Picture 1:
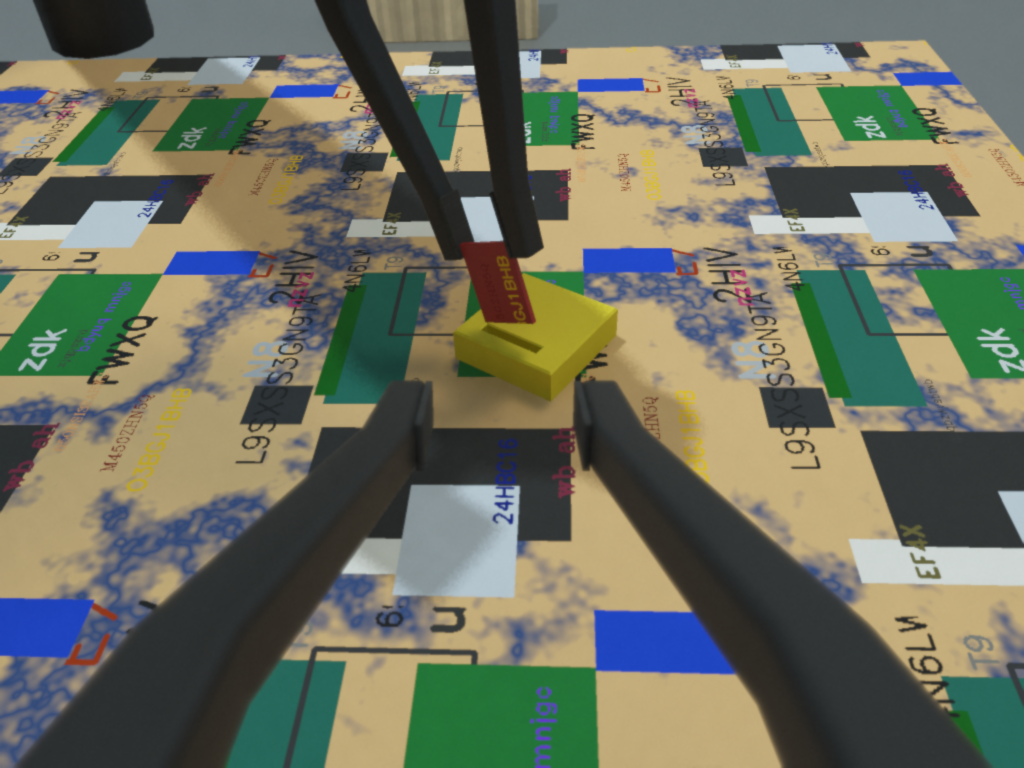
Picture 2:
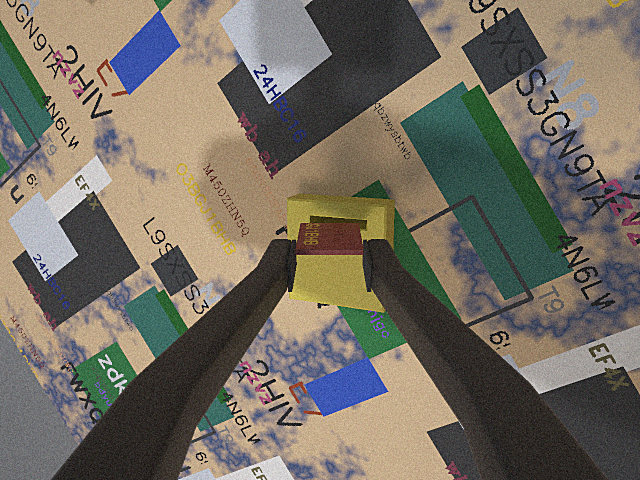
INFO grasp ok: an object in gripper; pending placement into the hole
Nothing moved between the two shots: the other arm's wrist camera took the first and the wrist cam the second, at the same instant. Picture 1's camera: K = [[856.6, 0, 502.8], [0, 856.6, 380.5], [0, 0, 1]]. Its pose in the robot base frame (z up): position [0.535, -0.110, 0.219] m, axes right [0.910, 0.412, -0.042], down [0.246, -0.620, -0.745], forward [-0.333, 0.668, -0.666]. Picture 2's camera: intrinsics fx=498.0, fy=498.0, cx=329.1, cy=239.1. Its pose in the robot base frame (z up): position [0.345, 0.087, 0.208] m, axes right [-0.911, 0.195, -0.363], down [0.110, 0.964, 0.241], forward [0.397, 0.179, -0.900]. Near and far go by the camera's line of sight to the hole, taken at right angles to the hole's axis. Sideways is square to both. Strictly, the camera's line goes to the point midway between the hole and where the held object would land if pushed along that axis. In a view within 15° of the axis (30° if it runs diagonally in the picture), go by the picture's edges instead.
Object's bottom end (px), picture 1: (510, 322)
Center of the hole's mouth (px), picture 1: (511, 337)
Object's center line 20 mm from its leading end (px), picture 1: (494, 273)
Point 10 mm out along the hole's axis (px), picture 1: (510, 316)
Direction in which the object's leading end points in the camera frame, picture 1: [0.29, 0.87, 0.41]
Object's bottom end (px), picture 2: (329, 225)
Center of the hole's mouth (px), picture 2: (337, 222)
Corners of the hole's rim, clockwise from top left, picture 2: (309, 215), (366, 220), (366, 229), (309, 224)
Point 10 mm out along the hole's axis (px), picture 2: (328, 227)
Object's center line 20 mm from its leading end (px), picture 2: (329, 241)
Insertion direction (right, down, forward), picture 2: [0.36, -0.24, 0.90]
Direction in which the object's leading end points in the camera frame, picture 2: [0.00, -0.33, 0.95]
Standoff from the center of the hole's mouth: 8.0 mm
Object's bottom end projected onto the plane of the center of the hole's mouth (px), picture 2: (336, 221)
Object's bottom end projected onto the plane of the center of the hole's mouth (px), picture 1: (511, 338)
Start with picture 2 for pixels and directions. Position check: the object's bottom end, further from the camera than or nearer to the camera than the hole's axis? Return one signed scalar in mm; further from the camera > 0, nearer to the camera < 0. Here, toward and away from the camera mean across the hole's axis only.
0.1
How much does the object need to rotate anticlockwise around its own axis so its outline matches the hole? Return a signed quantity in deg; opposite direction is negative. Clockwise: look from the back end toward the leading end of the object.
1
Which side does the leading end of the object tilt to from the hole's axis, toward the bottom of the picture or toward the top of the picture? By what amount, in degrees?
Up, 15°
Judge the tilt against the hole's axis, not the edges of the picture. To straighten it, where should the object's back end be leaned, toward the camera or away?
It should be leaned away from the camera.
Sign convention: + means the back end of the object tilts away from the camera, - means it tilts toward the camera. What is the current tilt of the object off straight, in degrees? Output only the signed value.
-16
